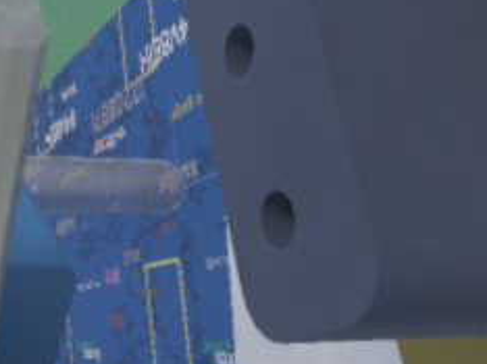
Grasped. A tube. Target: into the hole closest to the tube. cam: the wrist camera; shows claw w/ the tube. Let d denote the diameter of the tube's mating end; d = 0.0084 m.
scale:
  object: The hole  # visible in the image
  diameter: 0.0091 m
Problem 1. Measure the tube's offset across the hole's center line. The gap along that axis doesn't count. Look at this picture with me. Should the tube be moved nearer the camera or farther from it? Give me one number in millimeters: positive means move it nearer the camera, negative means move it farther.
+1.6 mm

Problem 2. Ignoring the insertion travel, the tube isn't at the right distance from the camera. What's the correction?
Bring it closer to the camera.

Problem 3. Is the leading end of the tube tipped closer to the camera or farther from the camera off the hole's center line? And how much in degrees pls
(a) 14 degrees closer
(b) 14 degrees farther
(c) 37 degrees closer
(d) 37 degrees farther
b

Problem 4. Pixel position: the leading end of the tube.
(178, 187)

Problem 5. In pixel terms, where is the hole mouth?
(277, 219)

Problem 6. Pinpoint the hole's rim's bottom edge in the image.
(278, 248)

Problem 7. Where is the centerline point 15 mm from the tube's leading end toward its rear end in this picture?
(97, 186)

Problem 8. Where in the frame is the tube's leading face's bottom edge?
(178, 199)

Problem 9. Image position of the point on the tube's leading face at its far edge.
(170, 187)

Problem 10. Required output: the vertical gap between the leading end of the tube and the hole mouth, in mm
15.2
